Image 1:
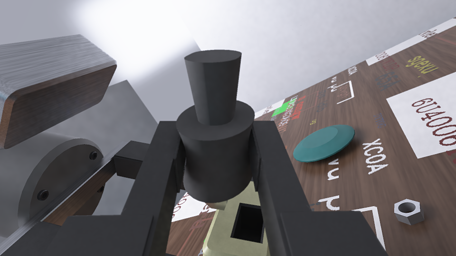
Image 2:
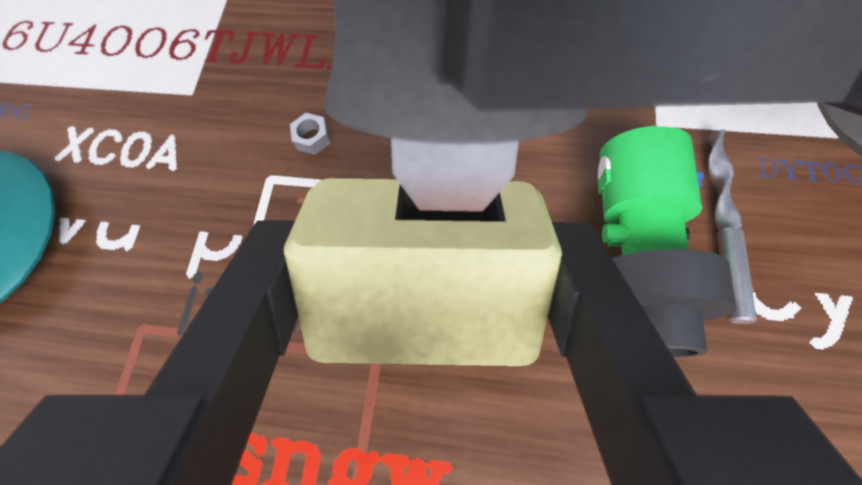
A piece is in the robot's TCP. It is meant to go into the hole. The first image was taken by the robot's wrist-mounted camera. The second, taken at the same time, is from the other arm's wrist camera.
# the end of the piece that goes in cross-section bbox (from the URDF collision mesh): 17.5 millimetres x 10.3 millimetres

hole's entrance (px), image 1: (250, 221)
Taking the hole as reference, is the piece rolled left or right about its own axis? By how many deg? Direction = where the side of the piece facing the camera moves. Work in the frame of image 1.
0 deg
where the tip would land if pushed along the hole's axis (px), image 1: (220, 215)
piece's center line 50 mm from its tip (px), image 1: (215, 94)
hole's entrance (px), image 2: (449, 202)
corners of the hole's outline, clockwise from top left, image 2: (403, 186), (494, 188), (500, 219), (400, 217)
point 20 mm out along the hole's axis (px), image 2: (453, 102)
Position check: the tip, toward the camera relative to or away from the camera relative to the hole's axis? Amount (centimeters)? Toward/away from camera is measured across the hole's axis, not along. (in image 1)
away, 0.3 cm
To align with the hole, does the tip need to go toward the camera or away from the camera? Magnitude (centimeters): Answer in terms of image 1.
toward, 0.3 cm
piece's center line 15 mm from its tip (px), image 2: (454, 111)
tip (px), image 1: (220, 201)
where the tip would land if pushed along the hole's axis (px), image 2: (448, 242)
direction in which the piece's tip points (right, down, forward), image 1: [0.02, 0.89, 0.45]
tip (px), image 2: (450, 200)
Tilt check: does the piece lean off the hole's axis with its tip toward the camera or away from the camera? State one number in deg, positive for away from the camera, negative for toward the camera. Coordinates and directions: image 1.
0
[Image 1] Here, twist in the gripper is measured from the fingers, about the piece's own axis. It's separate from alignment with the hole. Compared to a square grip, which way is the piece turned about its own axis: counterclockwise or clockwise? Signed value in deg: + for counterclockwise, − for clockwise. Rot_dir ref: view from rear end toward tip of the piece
-16
